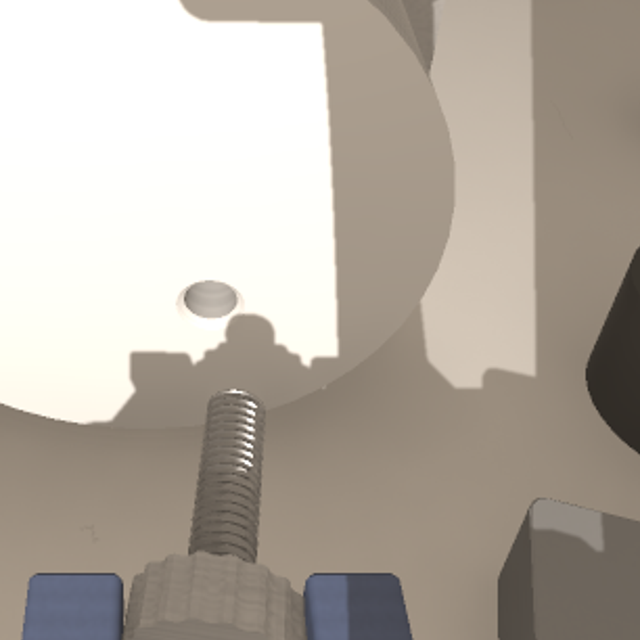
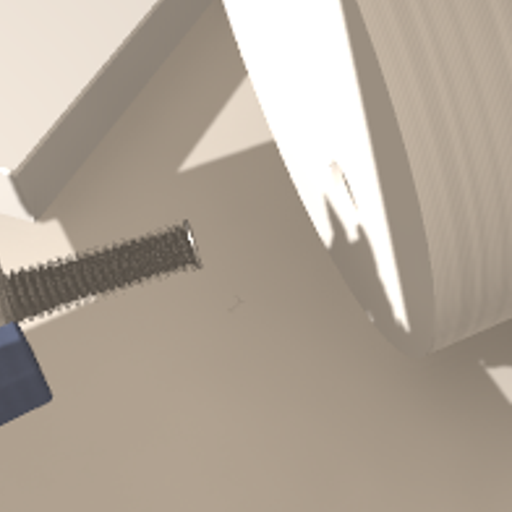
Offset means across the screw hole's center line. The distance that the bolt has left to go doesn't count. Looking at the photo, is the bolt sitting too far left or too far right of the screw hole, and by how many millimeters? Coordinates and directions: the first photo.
Too far right, 4.0 mm
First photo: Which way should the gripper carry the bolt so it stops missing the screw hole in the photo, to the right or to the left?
It should carry it to the left.
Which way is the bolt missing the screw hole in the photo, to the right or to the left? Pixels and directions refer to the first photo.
It's missing it to the right.
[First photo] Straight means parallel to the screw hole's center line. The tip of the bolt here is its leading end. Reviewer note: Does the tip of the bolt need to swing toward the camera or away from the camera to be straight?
The tip needs to swing 2° toward the camera.
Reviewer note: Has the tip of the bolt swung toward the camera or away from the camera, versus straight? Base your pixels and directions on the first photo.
The tip has swung 2° away from the camera.
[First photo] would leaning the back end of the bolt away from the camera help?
yes
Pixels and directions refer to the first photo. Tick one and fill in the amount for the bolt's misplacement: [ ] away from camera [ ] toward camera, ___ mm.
Toward camera, 5.8 mm
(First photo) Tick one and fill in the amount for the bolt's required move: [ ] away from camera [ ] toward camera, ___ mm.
Away from camera, 5.8 mm
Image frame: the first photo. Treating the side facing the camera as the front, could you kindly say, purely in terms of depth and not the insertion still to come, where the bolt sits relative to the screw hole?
In front of it
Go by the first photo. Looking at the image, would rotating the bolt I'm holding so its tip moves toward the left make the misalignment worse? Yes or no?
No
